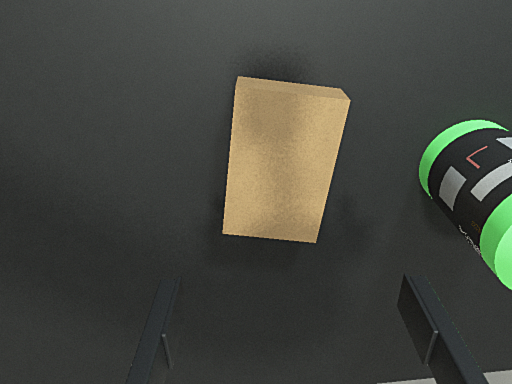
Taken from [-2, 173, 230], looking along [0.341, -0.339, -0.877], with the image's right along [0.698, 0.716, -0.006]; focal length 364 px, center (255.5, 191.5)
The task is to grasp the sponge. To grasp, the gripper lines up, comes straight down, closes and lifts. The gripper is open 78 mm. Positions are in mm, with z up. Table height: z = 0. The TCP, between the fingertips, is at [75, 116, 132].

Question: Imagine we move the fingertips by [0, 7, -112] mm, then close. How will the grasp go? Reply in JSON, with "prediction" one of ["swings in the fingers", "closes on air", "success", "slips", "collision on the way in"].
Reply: {"prediction": "success"}

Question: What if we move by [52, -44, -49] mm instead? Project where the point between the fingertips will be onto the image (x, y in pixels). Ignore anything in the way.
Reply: [286, 318]
